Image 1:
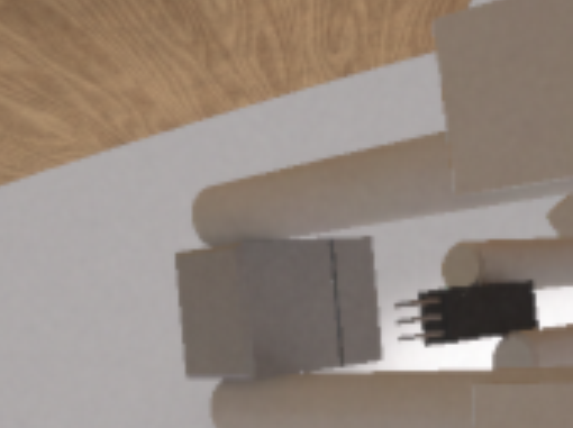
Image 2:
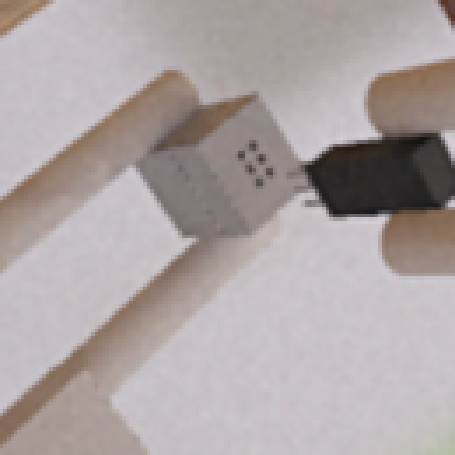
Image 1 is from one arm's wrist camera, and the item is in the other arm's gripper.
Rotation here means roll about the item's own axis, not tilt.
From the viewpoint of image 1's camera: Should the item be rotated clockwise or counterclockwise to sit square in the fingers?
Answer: counterclockwise
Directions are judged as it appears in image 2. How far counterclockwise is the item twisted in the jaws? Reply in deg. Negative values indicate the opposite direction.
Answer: 28
